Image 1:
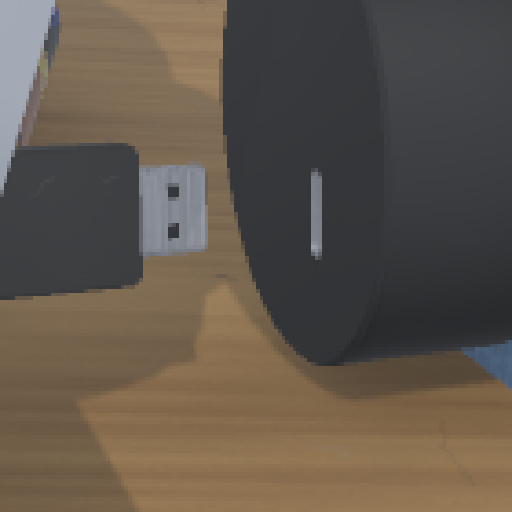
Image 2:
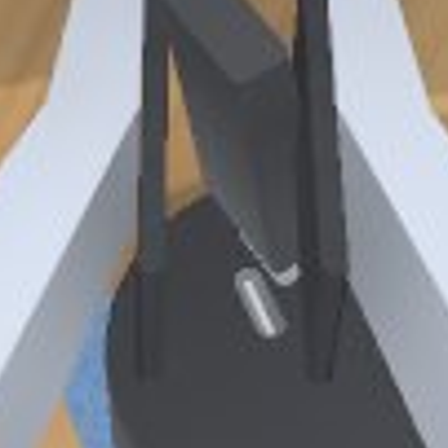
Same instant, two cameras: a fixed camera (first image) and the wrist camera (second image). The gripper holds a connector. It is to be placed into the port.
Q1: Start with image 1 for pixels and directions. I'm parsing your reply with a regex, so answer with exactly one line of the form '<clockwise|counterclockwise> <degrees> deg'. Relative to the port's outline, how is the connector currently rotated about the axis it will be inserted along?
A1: counterclockwise 10 deg
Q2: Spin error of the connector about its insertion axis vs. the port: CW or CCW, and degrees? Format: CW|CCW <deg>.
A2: CCW 10
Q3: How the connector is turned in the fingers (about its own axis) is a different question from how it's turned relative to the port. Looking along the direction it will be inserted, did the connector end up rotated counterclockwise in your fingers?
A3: Yes
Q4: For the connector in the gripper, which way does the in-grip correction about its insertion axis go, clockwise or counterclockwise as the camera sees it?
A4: clockwise
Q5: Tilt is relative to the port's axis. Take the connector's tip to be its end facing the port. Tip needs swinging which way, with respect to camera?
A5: Toward the camera.
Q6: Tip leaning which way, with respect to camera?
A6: Away from the camera.
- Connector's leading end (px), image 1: (201, 207)
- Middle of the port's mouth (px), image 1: (316, 213)
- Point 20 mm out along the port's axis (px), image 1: (95, 233)
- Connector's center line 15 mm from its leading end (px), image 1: (39, 220)
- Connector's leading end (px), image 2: (269, 253)
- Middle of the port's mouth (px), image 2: (259, 302)
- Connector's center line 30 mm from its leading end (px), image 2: (232, 73)
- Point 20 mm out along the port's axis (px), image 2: (264, 181)
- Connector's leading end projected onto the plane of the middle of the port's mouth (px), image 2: (266, 314)
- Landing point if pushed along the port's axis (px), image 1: (315, 197)
